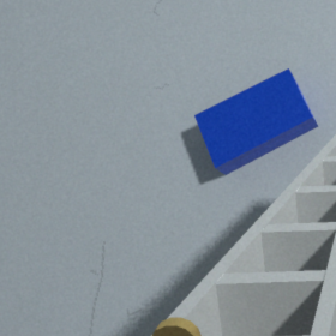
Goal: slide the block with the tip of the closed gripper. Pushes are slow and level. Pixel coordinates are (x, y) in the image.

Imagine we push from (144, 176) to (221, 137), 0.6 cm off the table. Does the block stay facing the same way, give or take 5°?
Yes.
